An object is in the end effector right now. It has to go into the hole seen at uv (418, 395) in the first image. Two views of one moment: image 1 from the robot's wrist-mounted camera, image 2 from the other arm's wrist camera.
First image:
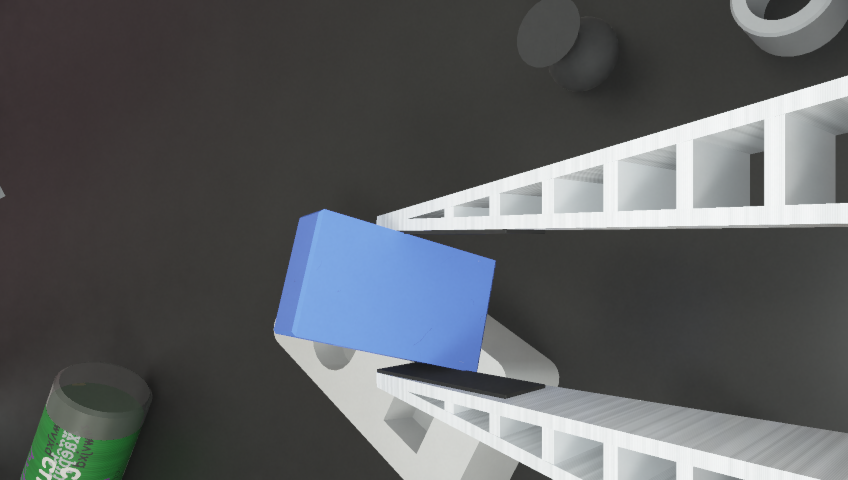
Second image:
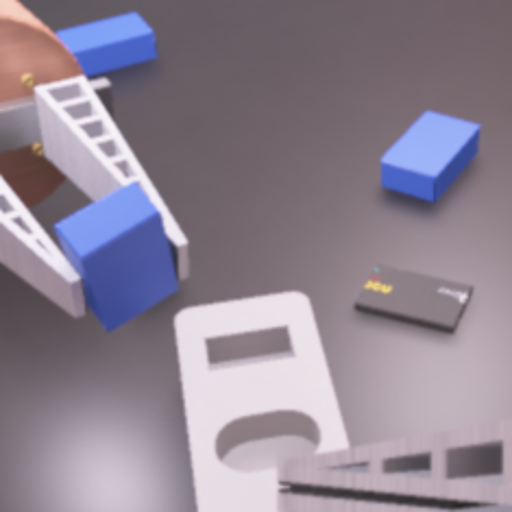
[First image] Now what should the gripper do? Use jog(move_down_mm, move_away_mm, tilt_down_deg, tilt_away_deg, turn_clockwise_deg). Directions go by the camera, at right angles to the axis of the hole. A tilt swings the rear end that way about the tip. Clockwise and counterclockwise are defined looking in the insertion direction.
jog(21.2, 33.8, 11, -18, 27)
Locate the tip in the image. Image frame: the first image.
[472, 316]
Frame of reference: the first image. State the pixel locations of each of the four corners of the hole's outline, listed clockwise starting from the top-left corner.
[421, 337], [457, 367], [416, 454], [383, 420]
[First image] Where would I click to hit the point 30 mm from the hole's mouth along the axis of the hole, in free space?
[342, 400]
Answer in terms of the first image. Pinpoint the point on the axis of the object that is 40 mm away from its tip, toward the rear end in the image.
[327, 279]
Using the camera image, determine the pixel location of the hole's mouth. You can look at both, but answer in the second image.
[249, 347]
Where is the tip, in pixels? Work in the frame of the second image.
[132, 296]
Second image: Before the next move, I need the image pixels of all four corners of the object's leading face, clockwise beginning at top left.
[89, 303], [154, 263], [175, 290], [110, 330]
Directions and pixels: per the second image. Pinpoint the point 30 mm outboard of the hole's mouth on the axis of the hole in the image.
[240, 280]
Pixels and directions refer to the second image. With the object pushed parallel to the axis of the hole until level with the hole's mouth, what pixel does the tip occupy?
[141, 331]
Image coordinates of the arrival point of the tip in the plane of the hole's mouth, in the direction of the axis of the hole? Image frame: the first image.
[509, 318]
